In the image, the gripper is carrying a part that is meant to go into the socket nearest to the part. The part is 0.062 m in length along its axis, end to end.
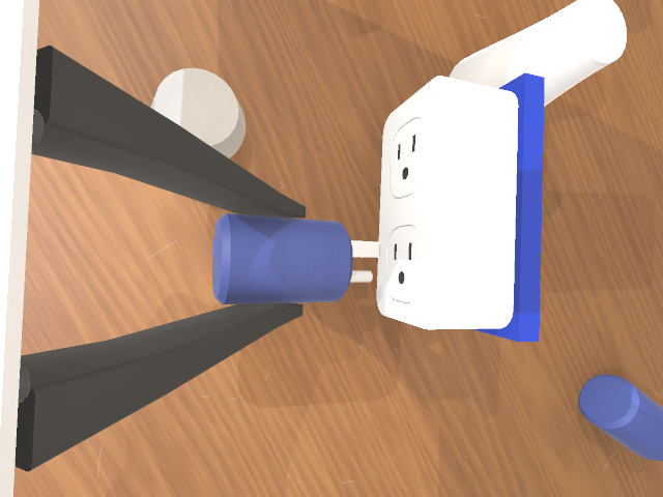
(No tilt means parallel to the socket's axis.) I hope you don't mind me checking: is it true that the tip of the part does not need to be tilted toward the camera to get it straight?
No

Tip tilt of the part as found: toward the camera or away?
As found, the tip is tilted 6° away from the camera.

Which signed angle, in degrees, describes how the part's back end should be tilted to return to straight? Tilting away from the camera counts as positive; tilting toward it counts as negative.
+6°

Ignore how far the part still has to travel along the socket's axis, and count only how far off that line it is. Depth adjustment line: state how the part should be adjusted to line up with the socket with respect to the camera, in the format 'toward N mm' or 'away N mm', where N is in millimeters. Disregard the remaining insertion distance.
toward 2.6 mm

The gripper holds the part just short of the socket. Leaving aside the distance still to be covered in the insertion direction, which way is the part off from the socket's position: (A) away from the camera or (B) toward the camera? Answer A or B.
A
